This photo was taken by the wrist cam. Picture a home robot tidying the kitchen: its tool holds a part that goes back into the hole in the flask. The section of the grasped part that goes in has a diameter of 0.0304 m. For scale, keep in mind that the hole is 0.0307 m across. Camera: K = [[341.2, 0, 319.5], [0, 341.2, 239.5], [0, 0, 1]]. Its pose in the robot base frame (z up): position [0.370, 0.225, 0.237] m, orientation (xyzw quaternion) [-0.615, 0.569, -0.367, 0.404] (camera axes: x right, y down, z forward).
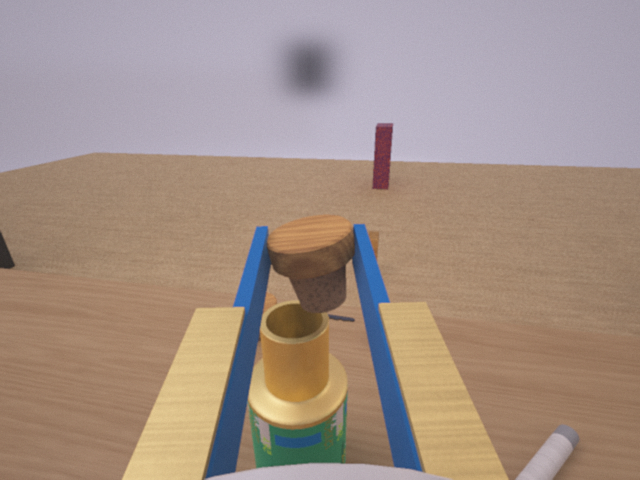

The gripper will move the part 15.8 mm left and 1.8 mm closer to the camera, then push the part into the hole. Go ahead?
No. Tilt the part's rear end 11° right, pivoting on its leading end. Then make that move, and slide it straight in.
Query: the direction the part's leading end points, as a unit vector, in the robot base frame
[0.02, -0.18, -0.98]
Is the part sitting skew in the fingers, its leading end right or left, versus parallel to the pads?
right
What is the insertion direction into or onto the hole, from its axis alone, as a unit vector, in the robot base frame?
[0.00, 0.00, -1.00]
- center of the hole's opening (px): [294, 319]
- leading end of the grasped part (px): [323, 298]
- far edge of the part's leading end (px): [322, 286]
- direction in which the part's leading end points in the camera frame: [0.19, 0.90, 0.40]
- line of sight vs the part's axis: 57°
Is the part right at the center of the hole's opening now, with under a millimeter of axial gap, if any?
no
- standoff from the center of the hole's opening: 11.6 mm
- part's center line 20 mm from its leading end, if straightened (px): [323, 265]
